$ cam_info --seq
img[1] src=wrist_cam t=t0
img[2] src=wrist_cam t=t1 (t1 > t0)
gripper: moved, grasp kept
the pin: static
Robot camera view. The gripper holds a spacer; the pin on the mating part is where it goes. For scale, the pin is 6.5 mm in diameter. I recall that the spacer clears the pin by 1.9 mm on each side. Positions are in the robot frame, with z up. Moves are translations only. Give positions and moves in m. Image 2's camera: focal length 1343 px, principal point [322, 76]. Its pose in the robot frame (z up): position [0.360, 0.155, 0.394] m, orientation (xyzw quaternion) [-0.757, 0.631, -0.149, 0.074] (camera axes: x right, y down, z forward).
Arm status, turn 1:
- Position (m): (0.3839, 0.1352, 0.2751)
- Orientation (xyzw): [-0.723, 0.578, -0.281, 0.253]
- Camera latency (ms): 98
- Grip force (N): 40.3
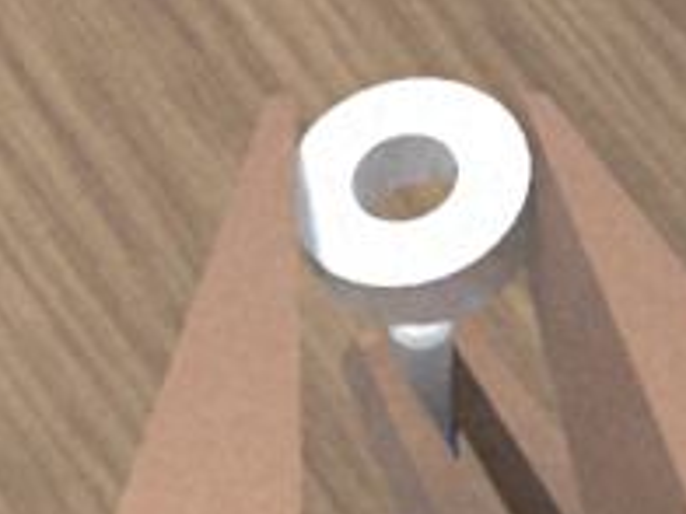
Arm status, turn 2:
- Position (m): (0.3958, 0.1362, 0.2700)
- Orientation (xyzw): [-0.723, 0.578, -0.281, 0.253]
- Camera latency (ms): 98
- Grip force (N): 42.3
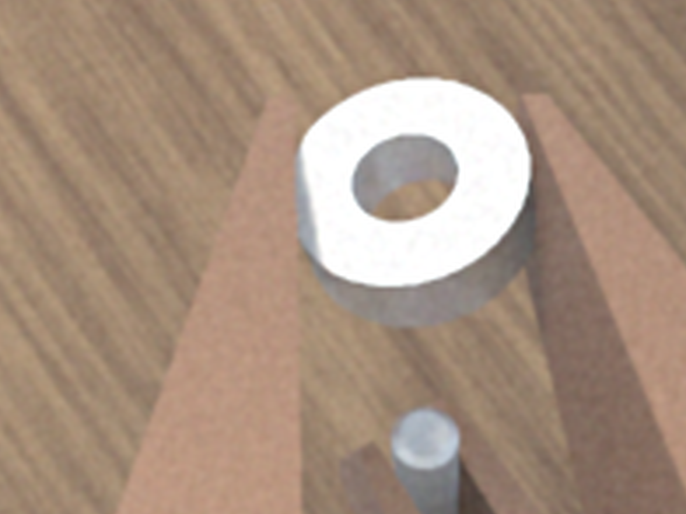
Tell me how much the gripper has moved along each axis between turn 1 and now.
(0.0119, 0.0010, -0.0051)

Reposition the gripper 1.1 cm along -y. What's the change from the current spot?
(0.0000, -0.0110, 0.0000)

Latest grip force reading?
42.3 N
